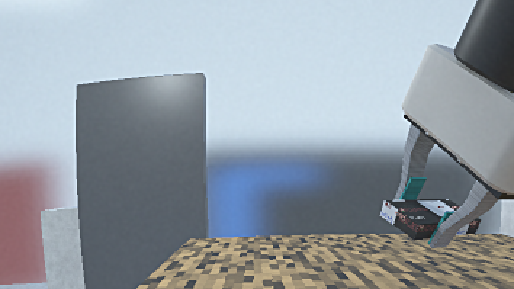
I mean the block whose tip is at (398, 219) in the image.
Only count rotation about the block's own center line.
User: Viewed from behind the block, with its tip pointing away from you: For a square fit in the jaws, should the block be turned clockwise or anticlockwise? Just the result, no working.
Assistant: Anticlockwise
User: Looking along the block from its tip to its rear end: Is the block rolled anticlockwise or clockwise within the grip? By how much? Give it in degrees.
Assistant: Anticlockwise, 12°
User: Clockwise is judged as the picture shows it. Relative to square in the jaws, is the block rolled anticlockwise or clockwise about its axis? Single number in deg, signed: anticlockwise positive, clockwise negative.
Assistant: 12
